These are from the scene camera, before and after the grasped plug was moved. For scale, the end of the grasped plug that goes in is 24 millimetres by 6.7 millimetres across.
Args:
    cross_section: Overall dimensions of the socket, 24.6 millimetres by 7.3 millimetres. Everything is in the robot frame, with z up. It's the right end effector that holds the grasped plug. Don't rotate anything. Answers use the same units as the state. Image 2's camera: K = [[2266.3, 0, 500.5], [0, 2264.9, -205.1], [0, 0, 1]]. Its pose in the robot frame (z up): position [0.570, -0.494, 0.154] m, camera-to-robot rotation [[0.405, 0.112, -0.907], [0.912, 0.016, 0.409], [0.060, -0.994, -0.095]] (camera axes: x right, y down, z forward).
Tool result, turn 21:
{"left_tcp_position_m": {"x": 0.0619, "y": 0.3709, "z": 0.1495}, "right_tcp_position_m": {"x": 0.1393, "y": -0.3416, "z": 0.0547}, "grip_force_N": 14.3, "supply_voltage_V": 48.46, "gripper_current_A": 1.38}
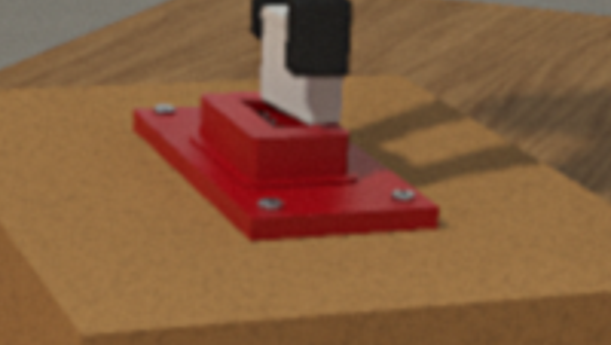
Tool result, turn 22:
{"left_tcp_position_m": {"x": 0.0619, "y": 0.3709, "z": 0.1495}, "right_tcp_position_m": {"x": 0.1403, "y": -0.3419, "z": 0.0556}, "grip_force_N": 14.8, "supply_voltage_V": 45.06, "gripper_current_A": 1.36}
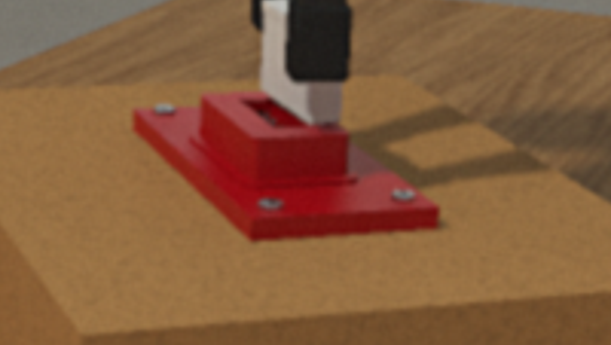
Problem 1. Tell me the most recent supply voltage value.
45.06 V
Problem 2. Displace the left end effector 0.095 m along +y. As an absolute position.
{"x": 0.0619, "y": 0.4659, "z": 0.1495}
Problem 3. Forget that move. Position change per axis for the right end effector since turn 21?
{"x": 0.0010, "y": -0.0003, "z": 0.0009}
